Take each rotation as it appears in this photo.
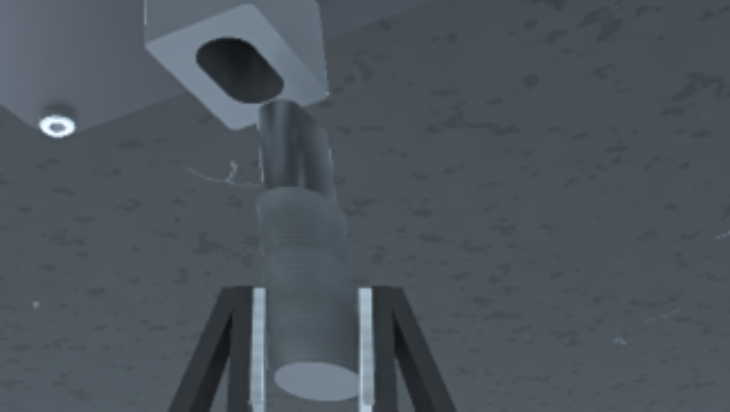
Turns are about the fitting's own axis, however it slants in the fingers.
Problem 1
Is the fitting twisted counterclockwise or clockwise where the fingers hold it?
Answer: counterclockwise

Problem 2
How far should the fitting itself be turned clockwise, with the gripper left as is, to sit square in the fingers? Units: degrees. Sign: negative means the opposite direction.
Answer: 29
